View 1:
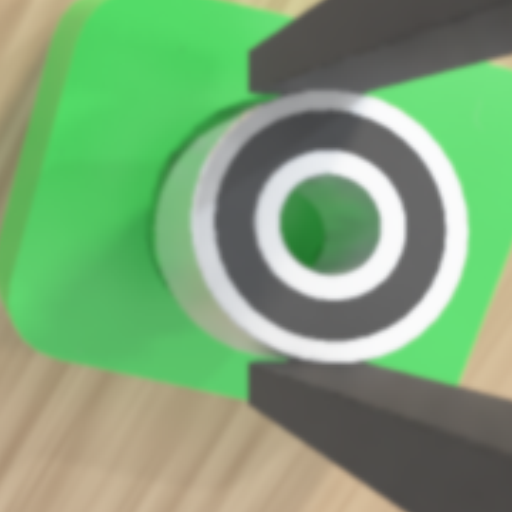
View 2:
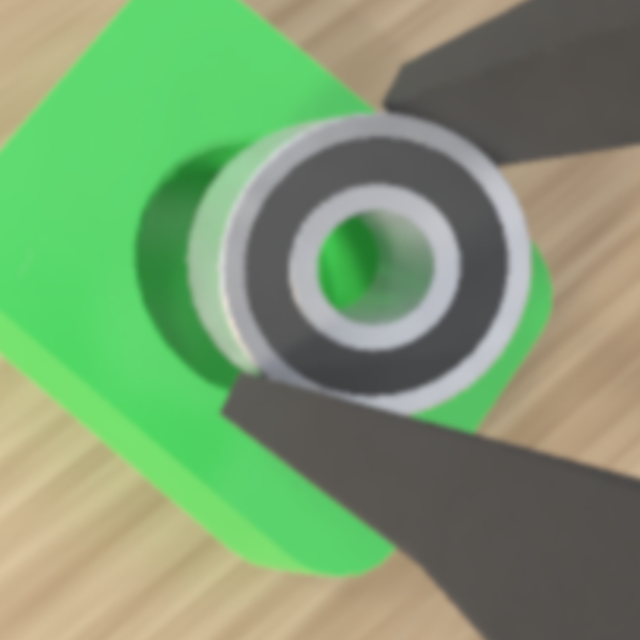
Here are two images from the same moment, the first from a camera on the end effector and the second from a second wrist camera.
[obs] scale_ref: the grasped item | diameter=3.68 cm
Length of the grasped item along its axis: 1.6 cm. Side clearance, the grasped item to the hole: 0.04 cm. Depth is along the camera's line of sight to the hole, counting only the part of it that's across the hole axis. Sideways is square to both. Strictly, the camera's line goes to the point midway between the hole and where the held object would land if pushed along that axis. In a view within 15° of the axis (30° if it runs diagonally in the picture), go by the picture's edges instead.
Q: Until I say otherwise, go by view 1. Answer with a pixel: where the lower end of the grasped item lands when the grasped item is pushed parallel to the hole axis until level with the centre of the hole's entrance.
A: [248, 216]
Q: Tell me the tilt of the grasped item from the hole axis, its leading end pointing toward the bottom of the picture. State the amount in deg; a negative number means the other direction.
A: 15.8
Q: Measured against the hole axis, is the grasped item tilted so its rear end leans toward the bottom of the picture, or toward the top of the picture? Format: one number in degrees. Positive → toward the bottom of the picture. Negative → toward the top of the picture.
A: -15.8
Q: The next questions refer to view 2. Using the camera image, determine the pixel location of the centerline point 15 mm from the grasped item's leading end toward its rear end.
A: [371, 267]
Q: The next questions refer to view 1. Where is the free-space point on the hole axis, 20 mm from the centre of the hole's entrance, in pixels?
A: [326, 248]
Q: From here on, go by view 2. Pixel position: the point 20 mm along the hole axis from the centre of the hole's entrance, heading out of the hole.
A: [336, 232]
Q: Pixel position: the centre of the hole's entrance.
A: [266, 265]
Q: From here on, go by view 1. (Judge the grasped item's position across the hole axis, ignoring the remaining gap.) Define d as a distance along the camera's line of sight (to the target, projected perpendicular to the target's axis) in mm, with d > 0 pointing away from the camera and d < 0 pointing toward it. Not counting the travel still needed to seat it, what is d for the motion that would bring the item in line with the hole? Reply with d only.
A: 3
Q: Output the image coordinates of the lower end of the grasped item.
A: [278, 234]
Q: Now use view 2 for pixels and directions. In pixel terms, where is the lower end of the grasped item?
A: [326, 259]
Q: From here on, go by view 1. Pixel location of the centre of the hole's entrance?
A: [268, 217]
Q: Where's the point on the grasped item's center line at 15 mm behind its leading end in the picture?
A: [326, 225]
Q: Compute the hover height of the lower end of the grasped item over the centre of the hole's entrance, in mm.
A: 12 mm
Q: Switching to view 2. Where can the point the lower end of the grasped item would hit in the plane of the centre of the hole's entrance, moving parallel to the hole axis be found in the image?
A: [285, 276]
